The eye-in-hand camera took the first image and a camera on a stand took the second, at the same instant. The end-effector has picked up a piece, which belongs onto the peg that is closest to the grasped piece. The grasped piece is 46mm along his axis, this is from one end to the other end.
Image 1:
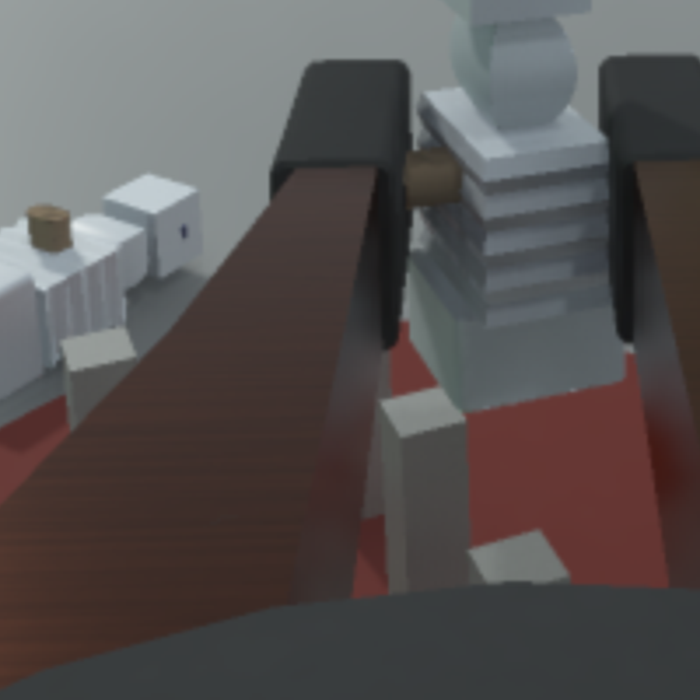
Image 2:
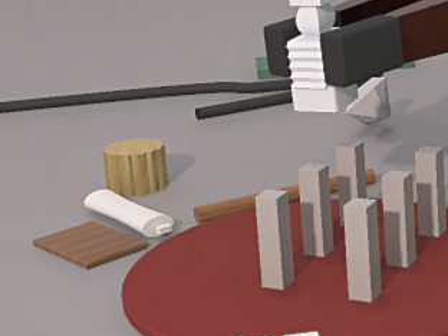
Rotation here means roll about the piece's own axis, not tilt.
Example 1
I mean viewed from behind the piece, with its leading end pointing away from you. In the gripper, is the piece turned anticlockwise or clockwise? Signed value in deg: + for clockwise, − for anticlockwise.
-19
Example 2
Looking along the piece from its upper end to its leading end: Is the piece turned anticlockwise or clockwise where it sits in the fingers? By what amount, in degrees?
19 degrees anticlockwise
